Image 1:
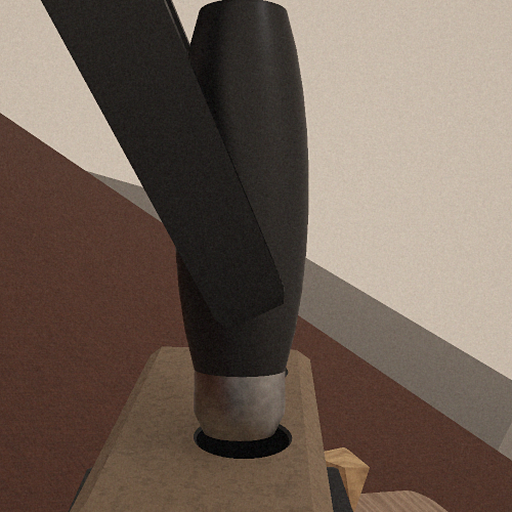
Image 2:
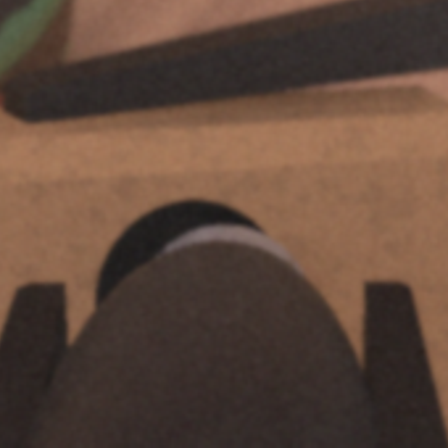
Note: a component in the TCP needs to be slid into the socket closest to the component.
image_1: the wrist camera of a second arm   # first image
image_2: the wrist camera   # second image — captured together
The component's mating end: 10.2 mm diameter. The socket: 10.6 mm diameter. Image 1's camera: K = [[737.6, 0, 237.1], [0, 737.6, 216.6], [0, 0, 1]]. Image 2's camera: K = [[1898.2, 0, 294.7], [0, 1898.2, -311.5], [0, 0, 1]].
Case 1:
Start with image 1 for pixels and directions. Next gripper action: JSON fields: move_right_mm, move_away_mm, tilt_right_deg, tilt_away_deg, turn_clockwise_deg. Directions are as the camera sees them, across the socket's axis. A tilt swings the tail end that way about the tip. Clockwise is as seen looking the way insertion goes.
{"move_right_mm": 0.4, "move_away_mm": 1.8, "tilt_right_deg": 0, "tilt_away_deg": -10, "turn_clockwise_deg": 0}
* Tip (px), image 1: (239,431)
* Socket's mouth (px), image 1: (242,436)
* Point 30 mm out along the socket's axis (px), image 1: (245,173)
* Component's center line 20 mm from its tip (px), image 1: (240,251)
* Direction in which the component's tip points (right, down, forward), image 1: [-0.01, 1.00, -0.04]
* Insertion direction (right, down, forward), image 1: [-0.01, 0.99, 0.13]
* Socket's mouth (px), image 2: (191,298)
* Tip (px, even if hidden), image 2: (226,307)
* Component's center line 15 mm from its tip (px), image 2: (216,383)
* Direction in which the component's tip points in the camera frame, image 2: [0.00, 0.07, 1.00]
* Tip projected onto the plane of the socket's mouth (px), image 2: (222,302)
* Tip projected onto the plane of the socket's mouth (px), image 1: (238,443)
